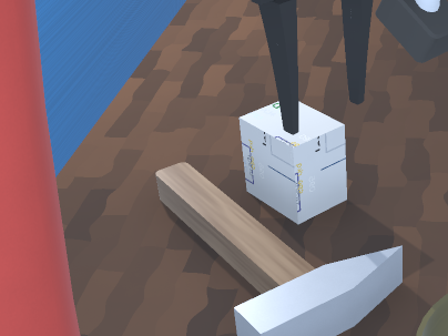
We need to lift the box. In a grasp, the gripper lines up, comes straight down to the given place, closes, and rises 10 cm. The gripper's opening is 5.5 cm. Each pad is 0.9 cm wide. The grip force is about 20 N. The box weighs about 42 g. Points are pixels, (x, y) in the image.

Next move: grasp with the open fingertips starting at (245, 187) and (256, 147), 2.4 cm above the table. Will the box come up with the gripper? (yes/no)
no
